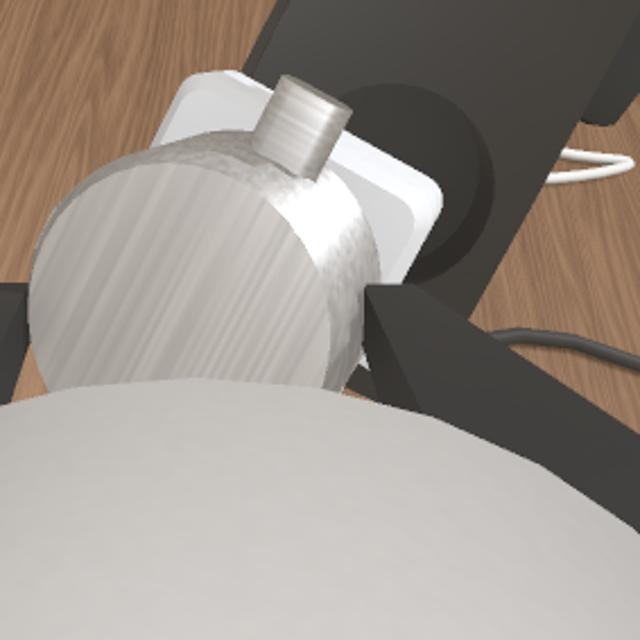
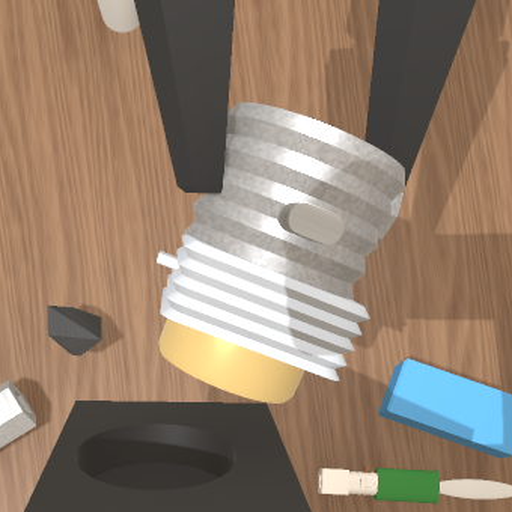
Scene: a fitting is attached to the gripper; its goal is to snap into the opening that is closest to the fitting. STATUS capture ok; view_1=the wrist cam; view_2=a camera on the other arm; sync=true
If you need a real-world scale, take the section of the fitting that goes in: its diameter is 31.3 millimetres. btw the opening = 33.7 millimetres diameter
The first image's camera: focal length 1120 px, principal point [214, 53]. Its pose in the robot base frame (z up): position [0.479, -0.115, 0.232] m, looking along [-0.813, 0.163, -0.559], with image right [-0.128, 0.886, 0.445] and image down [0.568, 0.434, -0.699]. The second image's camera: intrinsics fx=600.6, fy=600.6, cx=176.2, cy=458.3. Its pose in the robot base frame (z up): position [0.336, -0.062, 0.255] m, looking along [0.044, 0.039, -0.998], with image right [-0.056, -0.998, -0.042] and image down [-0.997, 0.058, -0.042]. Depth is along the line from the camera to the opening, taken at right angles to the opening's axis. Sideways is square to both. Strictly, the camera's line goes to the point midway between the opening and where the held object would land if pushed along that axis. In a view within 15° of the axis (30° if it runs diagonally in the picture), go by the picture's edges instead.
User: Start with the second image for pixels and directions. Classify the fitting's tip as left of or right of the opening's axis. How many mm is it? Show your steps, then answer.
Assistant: Tip at [224, 372], opening at [156, 453]
Gap along the axis ≈ 14.2 mm
Pushed straight in, it lands at [221, 433]
Its miss has a component of 64.4 px right
Scale that way ≈ 4.58 px/mm
Offset = 64.4 / 4.58 = 14.1 mm
Answer: 14.1 mm right
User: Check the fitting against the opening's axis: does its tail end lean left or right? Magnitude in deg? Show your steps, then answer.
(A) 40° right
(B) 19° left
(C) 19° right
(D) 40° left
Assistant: Tip at [224, 372]
30 mm back along its center line: [280, 234]
If it were straight, that would be at [231, 224]
The difference has a component of 50.6 px right
At about 5.07 px/mm, that's 50.6 / 5.07 = 10.0 mm
Its tail end leans asin(10.0 / 30) = 19° that way, so its tip points left
Answer: C
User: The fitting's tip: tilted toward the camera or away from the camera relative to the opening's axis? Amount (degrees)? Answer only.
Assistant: 2° toward
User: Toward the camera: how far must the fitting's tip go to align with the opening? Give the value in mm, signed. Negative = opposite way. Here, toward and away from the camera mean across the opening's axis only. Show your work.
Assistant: The second image: tip at [224, 372], opening at [156, 453]
The first image: tip at [281, 241], opening at [388, 188]
Let g be the gap along the axis, d the offset away from the second image's camera, and s the offset to the right in the second image
s ≈ 14.0 mm
In the second image it looks 17.5 mm out along the axis: 0.91 g + 0.41 d - 0.02 s = 17.5
In the first image it looks -17.4 mm across the axis (right is positive): -0.87 d - 0.5 s = -17.4
Solving: g = 14.2 mm, d = 12.0 mm
Answer: +12.0
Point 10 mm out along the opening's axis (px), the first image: [400, 206]
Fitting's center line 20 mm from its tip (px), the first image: [244, 269]
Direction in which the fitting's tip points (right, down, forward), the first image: [0.30, -0.02, 0.95]
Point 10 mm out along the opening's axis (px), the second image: [156, 407]
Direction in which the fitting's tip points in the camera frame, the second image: [-0.35, 0.86, 0.37]
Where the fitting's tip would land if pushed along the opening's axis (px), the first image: [274, 212]
